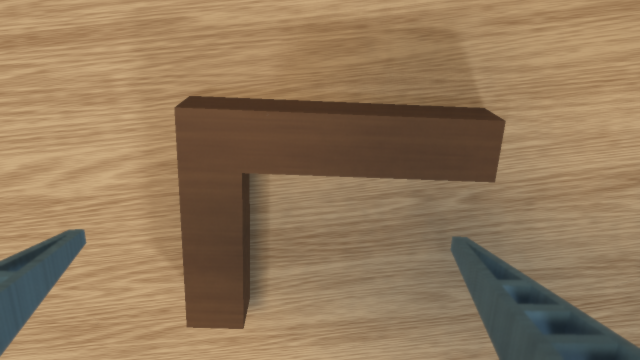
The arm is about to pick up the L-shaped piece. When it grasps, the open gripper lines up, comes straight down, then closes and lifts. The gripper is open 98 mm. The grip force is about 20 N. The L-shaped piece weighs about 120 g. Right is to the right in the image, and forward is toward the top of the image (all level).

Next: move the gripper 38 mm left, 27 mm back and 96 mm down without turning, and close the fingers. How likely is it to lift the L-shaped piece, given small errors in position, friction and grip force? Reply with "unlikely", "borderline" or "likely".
borderline

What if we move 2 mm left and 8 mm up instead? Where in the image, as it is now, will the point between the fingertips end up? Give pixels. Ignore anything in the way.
(258, 253)

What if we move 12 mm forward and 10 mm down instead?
(271, 184)
